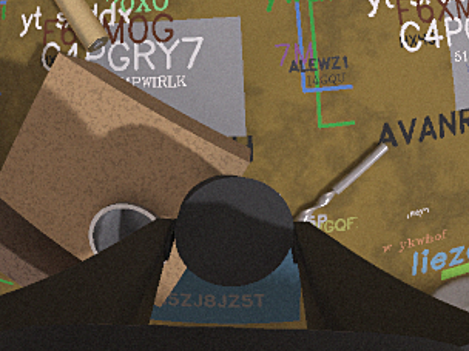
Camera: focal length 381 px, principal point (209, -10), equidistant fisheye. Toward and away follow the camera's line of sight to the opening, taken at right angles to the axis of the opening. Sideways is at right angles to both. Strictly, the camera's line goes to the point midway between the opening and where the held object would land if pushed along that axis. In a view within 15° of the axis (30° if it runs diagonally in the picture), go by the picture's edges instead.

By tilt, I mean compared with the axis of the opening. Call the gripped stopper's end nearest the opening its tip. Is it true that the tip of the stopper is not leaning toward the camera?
Yes

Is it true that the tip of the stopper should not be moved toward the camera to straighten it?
No

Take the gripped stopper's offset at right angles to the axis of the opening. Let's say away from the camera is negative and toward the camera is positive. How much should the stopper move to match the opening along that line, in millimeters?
-34 mm

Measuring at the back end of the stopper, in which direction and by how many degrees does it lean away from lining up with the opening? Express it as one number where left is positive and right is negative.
-6°

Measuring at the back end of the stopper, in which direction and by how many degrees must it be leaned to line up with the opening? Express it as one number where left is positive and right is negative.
+6°

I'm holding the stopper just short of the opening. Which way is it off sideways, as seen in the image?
Right.

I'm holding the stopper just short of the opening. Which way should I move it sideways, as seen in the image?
Left.
